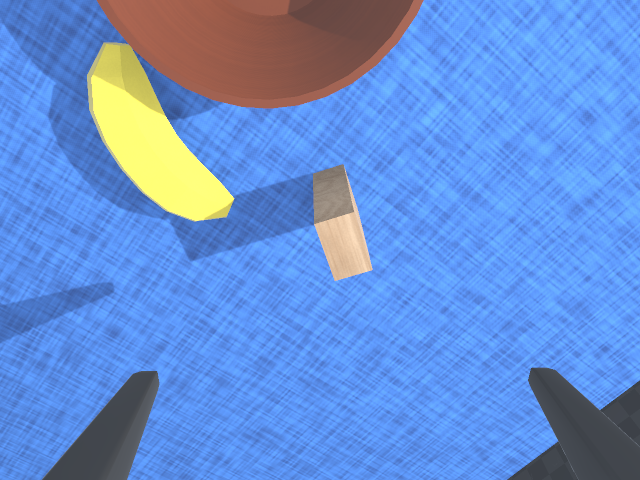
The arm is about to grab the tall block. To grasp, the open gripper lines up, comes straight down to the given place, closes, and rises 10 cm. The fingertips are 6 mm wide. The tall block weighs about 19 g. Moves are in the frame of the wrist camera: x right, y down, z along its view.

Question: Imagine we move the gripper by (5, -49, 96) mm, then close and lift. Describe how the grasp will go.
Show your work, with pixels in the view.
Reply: Open fingertips: (236, 215) and (451, 214)
Their height above the table: 38 mm
Way in: clear.
The fingers overlap it by 29 mm from their tips.
Width at the pads: 20 mm
Once gripped, the pads press on it head-on.
Weight: about 19 g
Center of mass: (339, 216), 3 mm horizontally from the middle of where it's gripped
The pads can hold that.
Answer: It's held firmly, and lifts cleanly.

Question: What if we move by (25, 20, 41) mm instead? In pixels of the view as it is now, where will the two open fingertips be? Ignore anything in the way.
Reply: (267, 402) and (549, 399)
